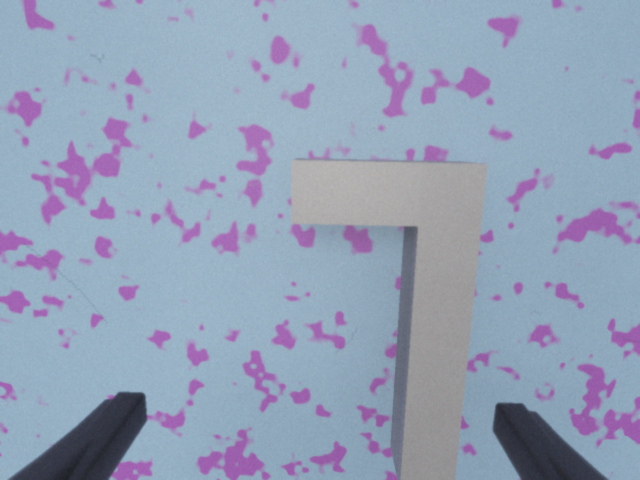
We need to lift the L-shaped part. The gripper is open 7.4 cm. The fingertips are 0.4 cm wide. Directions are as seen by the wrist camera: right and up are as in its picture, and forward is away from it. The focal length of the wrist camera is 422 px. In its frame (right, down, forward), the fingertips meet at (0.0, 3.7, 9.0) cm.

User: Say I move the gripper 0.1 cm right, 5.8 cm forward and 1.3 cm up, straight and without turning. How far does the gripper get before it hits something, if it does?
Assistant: About 2.8 cm

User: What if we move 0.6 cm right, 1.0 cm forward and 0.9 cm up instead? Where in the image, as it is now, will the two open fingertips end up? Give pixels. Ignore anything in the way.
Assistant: (190, 351) and (500, 359)

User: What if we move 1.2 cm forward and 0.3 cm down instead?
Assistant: (167, 398) and (472, 407)

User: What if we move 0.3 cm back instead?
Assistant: (142, 411) and (498, 421)

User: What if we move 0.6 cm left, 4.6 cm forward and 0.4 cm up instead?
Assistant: (187, 338) and (416, 345)
